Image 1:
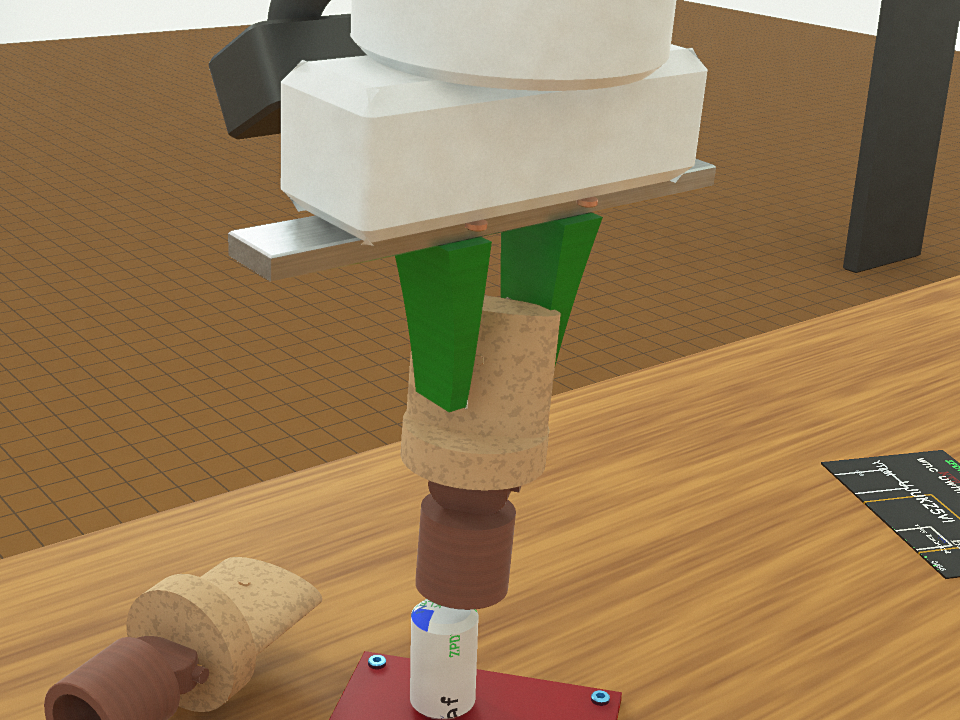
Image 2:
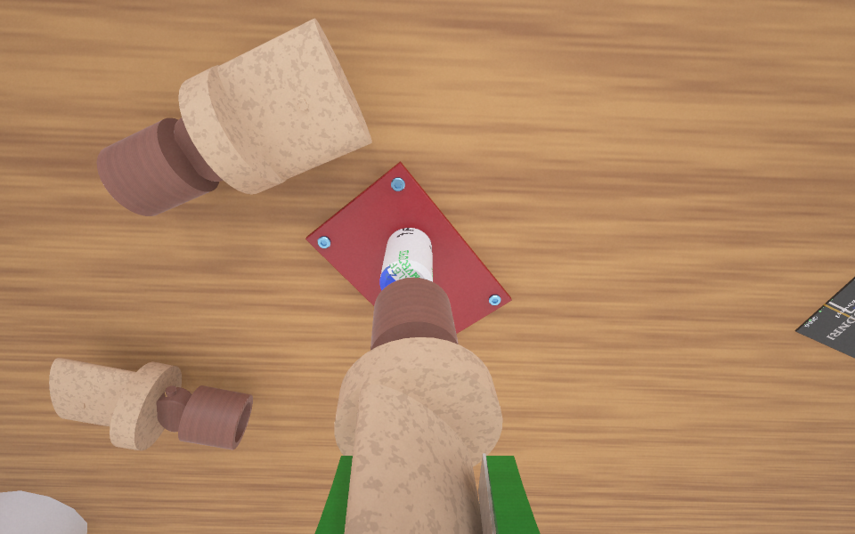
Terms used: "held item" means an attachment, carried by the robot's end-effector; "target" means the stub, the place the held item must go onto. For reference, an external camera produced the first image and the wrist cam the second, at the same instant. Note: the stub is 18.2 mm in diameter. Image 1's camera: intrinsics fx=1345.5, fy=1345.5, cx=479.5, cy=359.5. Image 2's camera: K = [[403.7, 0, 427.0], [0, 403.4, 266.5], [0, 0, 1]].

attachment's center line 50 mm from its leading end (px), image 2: (420, 442)
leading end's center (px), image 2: (412, 309)
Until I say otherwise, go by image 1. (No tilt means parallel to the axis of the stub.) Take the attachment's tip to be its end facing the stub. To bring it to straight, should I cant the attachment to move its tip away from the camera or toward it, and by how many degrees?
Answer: Tip away from the camera, 2.4°
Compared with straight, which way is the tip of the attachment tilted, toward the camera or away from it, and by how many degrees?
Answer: Toward the camera, 2.4°
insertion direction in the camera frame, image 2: [0.00, -0.48, 0.88]
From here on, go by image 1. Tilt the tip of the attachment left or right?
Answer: Right
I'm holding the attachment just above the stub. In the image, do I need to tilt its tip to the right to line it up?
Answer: Yes
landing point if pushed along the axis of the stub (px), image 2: (413, 295)
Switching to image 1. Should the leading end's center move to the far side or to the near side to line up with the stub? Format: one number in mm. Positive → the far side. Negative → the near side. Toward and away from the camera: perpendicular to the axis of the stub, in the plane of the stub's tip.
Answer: +1
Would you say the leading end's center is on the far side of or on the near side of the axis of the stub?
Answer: near side
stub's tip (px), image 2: (406, 286)
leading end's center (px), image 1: (461, 585)
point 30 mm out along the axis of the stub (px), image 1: (447, 511)
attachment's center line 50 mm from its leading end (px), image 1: (477, 412)
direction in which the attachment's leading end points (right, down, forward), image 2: [-0.07, -0.48, 0.87]
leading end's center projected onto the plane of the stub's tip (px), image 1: (460, 612)
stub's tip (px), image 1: (444, 609)
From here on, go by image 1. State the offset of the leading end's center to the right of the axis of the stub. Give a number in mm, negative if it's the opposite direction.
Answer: +4
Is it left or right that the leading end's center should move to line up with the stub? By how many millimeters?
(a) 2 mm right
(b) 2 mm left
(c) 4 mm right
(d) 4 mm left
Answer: d
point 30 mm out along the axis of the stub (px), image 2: (400, 343)
